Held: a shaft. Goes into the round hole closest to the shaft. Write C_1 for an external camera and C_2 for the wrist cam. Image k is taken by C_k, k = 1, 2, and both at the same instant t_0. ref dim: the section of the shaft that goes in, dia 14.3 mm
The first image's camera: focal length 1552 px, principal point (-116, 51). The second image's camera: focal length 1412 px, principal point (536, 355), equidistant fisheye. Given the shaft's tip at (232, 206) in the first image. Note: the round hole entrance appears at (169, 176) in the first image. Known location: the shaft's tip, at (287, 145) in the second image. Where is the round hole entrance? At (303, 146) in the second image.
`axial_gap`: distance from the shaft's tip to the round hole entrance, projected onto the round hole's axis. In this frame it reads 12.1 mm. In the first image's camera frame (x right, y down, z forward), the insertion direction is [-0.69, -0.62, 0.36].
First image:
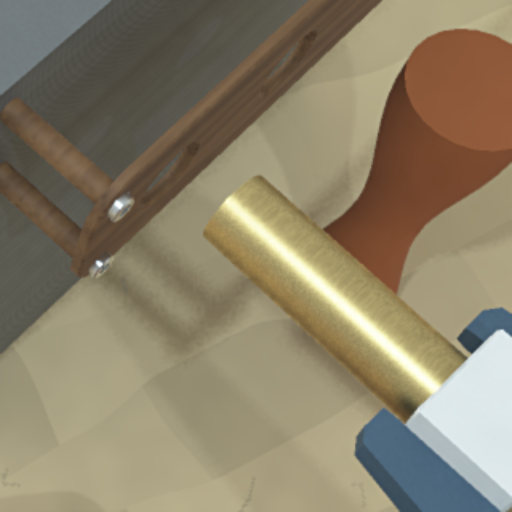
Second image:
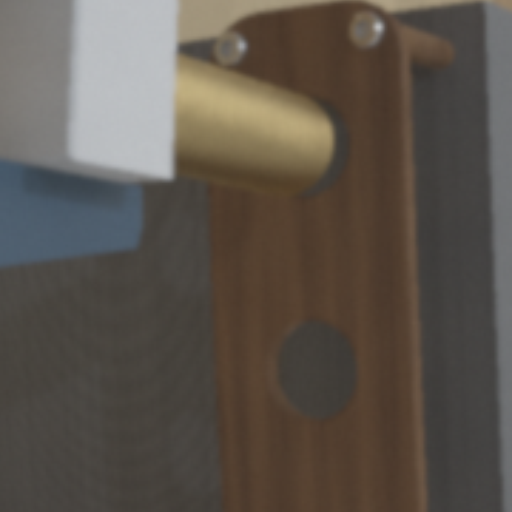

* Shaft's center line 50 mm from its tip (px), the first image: (472, 423)
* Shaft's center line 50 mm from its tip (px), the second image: (66, 85)
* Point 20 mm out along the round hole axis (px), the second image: (229, 135)
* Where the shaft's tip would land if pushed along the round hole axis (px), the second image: (330, 151)
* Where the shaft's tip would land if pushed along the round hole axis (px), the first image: (178, 160)
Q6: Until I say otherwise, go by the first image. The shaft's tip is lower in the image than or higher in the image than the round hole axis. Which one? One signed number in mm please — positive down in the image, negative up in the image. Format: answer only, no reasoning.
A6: -3
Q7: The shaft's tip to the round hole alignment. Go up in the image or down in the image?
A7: Down
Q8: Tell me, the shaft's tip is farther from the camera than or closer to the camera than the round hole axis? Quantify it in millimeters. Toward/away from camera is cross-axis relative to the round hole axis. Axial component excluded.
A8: Closer, 3 mm
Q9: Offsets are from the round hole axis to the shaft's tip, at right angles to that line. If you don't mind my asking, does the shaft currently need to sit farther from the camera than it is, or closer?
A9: farther
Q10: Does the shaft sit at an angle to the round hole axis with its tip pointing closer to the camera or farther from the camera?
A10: Farther
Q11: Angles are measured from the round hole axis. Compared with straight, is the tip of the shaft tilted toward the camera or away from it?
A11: The tip is tilted 3° away from the camera.
